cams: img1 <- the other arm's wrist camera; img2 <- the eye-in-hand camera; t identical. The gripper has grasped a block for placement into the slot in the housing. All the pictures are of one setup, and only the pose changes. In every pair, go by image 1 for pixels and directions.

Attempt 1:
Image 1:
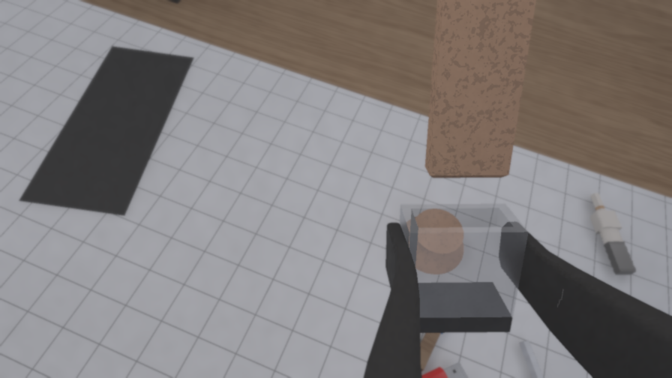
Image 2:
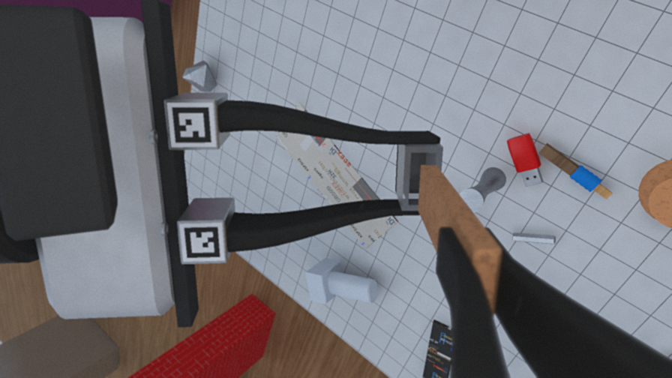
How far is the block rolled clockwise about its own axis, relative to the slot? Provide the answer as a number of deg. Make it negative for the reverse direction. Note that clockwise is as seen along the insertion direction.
0.0
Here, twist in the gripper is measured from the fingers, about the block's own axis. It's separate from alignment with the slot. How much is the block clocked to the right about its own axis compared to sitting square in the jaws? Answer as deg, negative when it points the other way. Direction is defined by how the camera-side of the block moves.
0.0
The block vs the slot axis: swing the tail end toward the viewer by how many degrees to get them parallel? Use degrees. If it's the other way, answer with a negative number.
0.0
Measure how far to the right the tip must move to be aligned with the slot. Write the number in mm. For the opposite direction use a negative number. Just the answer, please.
0.0
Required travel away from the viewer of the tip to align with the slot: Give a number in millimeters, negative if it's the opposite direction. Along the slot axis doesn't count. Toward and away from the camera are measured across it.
0.0
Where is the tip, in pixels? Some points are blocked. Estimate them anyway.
x=465, y=174
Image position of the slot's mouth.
x=460, y=217
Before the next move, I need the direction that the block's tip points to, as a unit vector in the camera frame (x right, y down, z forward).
[0.01, 0.92, 0.40]

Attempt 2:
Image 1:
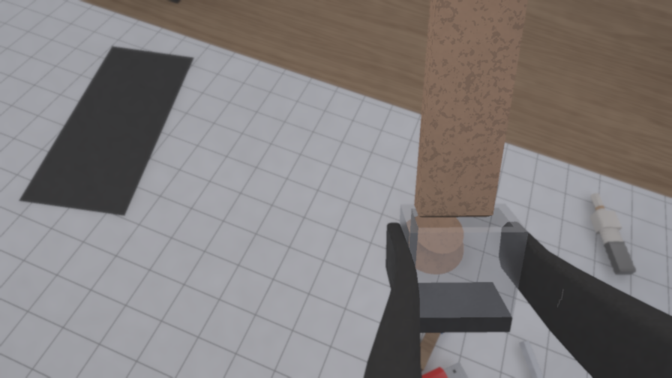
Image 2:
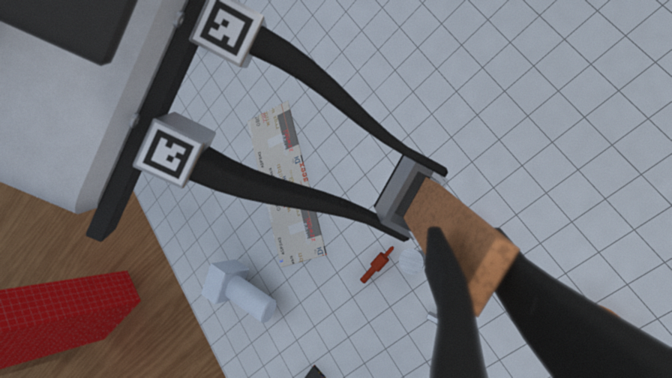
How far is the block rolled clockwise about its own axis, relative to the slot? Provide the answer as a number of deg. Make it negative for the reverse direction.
-0.9
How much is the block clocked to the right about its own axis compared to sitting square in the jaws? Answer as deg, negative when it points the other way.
-26.6
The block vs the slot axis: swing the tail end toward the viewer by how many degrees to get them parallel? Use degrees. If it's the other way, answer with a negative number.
-0.6
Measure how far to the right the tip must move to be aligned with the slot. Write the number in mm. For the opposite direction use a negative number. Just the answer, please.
1.9
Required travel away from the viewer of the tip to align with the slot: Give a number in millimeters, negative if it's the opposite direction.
-0.9
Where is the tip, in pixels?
x=452, y=213
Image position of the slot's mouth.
x=460, y=217
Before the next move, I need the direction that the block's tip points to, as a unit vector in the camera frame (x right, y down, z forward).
[0.00, 0.91, 0.41]

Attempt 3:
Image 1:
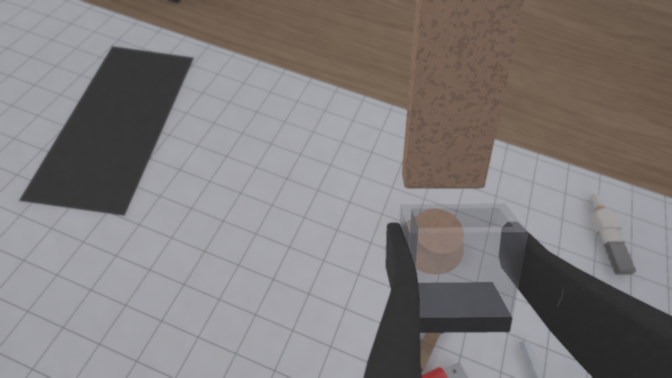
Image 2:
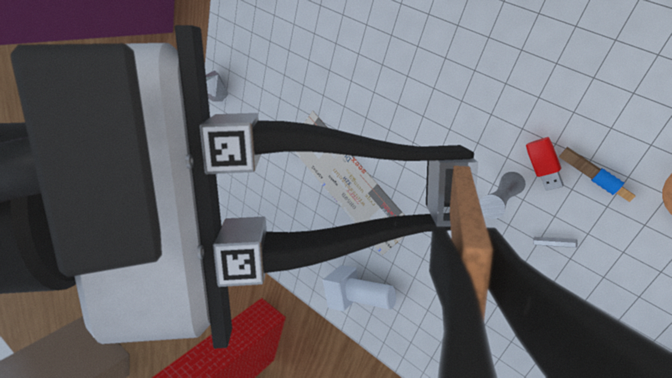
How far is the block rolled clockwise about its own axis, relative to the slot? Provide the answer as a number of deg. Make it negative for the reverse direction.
1.6
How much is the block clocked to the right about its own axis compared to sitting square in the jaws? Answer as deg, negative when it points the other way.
0.0
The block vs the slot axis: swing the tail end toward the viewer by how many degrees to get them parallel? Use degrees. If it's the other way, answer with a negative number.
-10.5
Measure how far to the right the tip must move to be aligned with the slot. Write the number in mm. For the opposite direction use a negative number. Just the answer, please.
4.7
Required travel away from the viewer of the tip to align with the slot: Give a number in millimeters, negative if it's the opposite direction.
2.9
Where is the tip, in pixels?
x=441, y=184
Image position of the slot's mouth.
x=460, y=217
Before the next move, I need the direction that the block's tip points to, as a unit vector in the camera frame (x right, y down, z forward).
[0.01, 0.83, 0.56]

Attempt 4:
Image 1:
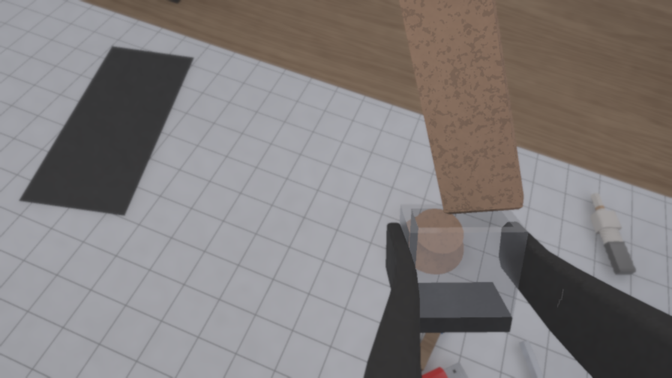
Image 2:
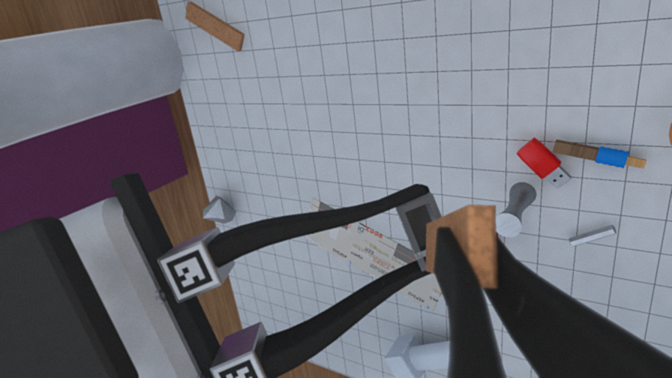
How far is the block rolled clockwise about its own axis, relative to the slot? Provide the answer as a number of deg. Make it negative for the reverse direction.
23.5
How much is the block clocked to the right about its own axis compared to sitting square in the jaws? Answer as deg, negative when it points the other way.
-0.6
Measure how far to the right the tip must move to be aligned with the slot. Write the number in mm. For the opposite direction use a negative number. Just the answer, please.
-4.7
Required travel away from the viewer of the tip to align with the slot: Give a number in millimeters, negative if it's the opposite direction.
-1.6
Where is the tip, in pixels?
x=484, y=208
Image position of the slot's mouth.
x=460, y=217
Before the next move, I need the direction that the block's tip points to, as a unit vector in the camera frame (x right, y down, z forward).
[0.26, 0.91, 0.31]

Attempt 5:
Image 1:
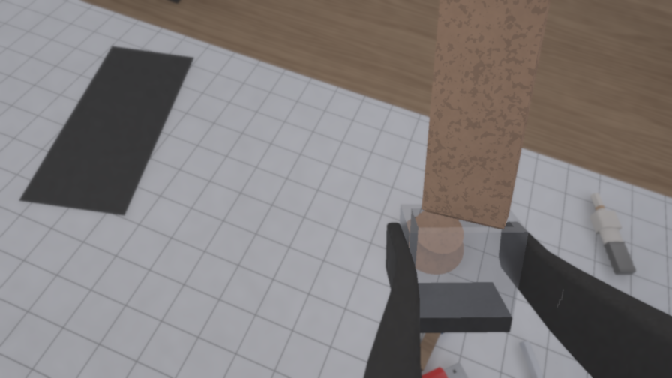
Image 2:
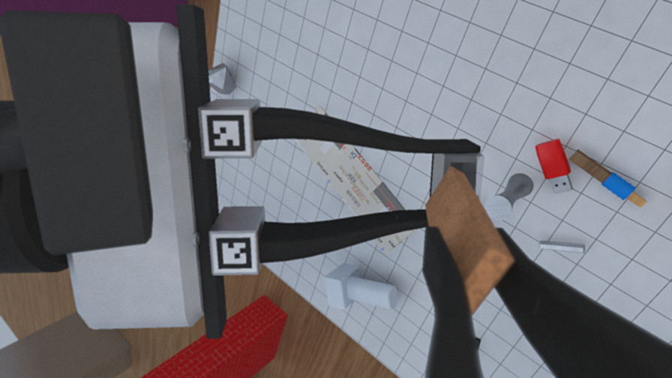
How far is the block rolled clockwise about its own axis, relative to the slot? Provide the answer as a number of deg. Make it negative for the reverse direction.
28.2
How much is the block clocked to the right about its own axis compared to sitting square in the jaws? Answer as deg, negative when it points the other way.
-28.2
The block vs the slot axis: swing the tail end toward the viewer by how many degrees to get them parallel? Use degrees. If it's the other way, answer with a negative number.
-4.2
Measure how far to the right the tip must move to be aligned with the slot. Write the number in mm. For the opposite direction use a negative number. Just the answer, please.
-0.7
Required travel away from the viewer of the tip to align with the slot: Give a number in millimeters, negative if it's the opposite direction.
7.1
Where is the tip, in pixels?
x=464, y=216
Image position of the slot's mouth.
x=460, y=217
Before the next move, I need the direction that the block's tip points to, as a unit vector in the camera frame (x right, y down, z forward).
[0.01, 0.89, 0.46]
